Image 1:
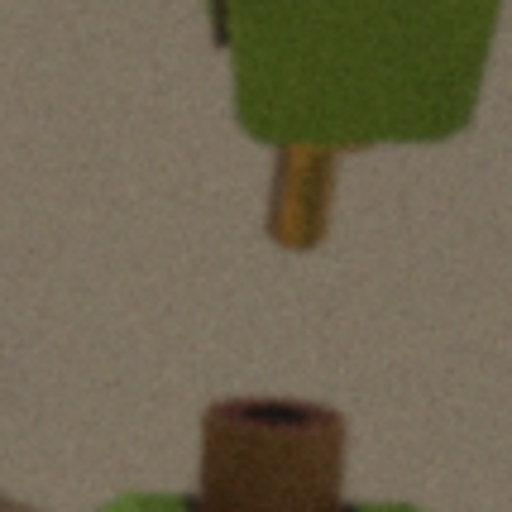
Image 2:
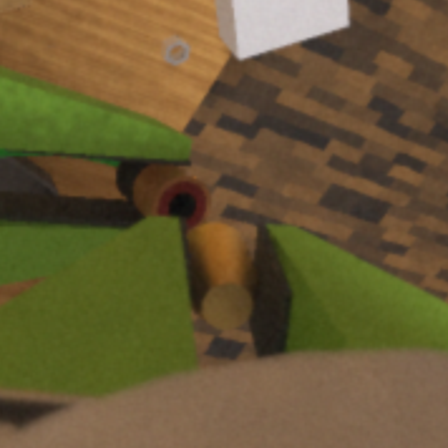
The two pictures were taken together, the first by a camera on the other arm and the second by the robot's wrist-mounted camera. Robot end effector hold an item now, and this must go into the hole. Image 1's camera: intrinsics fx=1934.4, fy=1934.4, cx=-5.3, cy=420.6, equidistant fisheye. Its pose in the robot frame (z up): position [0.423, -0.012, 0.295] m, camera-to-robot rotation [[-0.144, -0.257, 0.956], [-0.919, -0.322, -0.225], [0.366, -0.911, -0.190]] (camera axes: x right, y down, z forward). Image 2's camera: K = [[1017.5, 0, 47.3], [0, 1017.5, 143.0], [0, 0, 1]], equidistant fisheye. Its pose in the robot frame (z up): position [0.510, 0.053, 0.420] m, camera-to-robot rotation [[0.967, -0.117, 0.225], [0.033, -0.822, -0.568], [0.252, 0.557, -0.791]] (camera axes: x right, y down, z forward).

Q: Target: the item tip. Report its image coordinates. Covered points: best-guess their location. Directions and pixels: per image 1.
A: (295, 240)

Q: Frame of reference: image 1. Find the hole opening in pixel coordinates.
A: (275, 414)

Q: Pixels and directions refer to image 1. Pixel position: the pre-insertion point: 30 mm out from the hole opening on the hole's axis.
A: (293, 70)

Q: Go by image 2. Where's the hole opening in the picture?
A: (182, 206)

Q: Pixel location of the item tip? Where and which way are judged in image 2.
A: (208, 234)

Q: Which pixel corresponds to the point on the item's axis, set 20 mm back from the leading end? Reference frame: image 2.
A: (218, 274)

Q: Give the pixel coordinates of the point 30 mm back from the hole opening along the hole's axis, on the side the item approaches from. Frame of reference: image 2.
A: (245, 256)

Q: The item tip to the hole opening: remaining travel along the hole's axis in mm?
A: 15.5 mm

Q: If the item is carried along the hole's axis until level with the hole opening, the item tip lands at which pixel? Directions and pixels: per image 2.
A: (178, 210)

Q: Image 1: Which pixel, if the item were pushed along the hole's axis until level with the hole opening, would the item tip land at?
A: (285, 417)

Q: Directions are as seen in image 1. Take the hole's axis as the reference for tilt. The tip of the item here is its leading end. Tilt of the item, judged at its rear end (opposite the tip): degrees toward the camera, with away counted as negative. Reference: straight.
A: 17°

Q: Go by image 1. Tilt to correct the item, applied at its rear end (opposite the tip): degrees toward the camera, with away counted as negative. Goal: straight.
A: -17°

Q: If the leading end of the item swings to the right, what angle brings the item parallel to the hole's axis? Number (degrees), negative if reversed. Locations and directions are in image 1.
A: +4

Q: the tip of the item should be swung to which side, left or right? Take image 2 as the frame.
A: left

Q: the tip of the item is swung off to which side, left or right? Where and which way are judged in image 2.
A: right
